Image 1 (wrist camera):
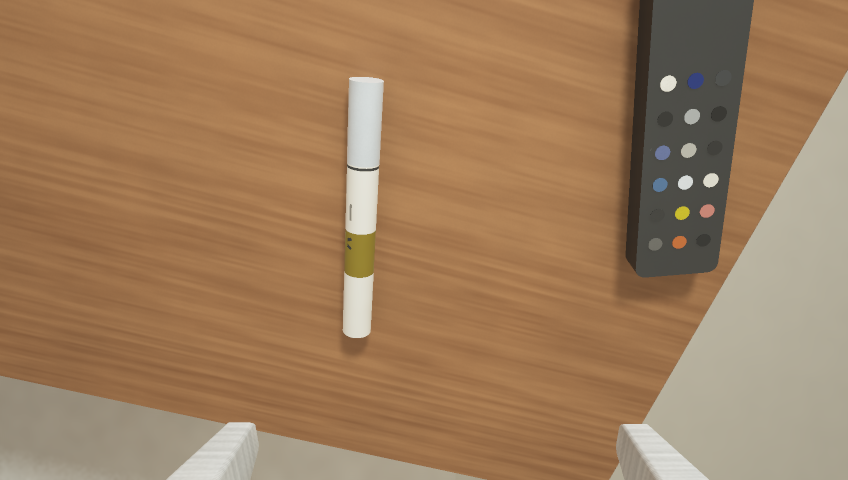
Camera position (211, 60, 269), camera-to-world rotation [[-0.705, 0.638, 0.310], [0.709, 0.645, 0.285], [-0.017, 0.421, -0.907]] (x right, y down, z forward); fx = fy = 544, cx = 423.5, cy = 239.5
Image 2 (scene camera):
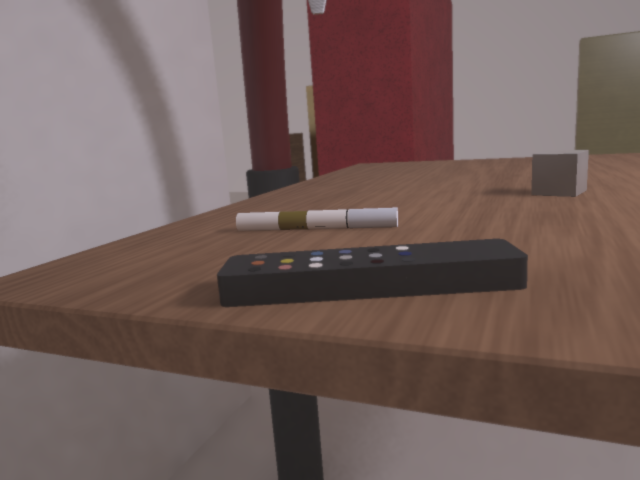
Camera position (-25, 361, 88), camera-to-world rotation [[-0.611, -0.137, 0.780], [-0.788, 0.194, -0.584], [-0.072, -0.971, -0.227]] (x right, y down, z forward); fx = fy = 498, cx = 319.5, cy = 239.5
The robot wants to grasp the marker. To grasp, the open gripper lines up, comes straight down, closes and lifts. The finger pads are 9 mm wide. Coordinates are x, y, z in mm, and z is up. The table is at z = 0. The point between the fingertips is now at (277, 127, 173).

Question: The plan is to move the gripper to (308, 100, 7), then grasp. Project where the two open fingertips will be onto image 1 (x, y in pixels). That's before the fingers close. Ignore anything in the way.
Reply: (273, 197) and (436, 196)

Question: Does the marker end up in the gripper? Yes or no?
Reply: Yes
